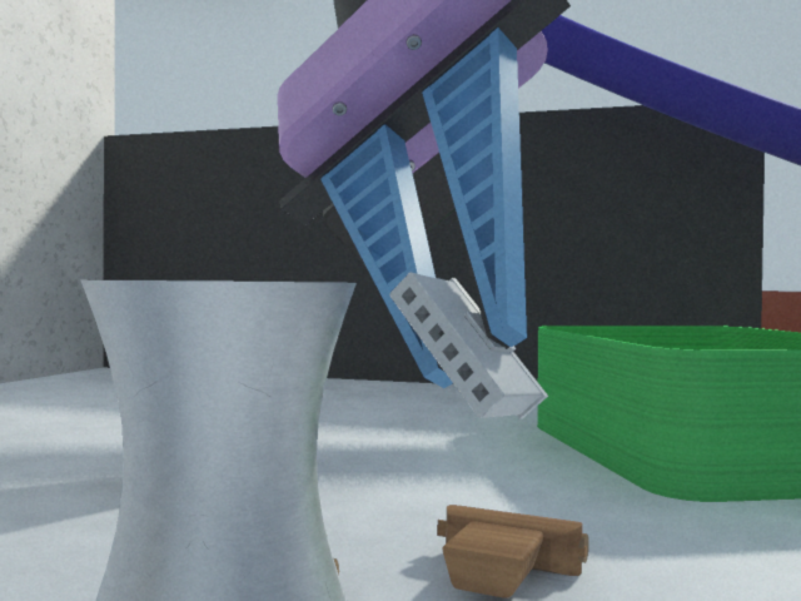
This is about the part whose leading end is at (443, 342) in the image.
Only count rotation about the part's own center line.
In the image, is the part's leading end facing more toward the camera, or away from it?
Toward

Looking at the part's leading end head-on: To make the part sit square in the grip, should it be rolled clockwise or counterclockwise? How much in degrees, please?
Clockwise, 12°
